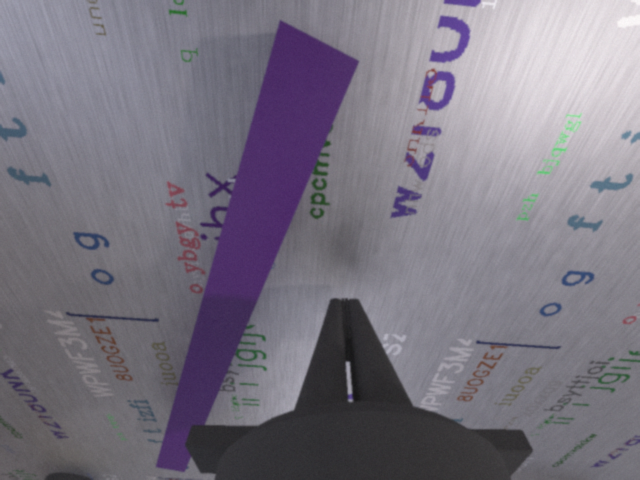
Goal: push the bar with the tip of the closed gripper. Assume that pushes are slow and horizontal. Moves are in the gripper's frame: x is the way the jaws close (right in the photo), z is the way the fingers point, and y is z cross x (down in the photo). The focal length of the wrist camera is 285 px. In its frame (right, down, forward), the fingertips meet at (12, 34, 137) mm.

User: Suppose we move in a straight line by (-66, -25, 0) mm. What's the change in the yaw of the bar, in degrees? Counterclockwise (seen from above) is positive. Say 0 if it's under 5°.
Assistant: 17
